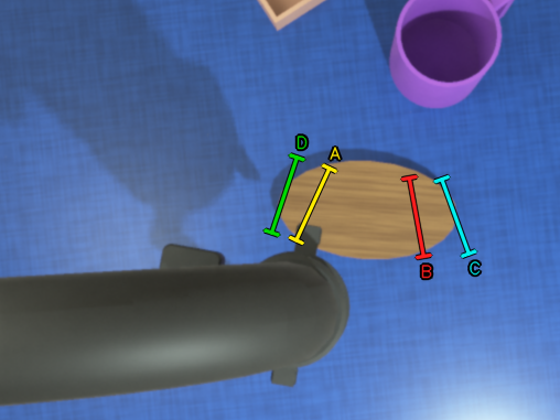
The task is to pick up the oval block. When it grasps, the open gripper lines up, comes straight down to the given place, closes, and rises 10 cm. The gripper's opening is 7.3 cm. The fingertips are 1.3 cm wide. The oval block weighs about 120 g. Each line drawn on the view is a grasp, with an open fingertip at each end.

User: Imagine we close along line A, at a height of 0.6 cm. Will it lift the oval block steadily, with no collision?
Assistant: No
